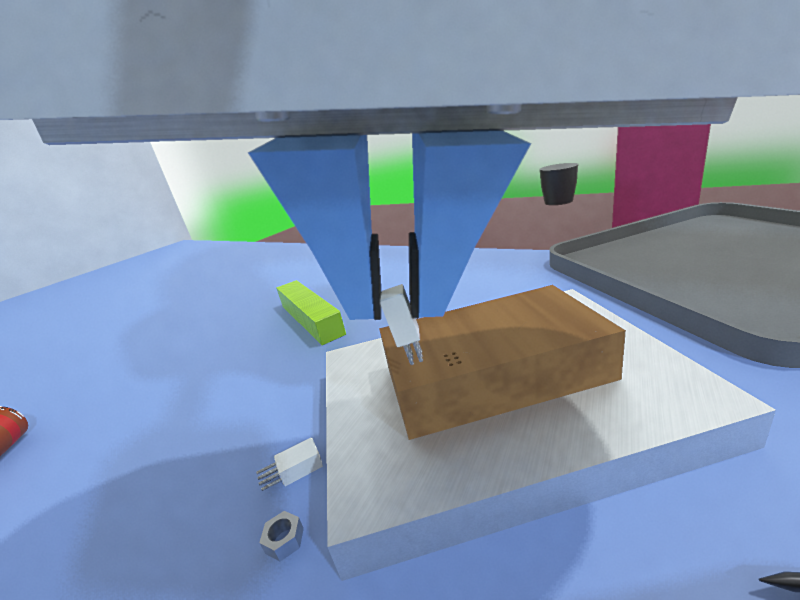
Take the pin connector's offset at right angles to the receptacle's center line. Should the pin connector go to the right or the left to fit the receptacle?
It should go to the right.
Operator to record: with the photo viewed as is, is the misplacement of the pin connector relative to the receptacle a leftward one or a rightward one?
Leftward
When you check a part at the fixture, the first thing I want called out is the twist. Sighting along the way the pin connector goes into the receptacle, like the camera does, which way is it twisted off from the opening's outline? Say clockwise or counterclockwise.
clockwise
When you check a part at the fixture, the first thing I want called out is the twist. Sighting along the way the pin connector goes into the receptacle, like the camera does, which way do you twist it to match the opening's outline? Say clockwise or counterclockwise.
counterclockwise
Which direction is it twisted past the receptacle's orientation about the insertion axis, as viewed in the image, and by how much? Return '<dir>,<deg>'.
clockwise,10
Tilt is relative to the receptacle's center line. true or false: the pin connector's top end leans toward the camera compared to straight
false
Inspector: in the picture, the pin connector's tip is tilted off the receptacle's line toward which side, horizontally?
Right
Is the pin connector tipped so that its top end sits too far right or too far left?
left
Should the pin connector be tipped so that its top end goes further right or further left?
right
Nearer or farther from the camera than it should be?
nearer
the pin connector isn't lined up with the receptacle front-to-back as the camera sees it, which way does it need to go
back, away from the camera
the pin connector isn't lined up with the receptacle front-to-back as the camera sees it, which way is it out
forward, toward the camera
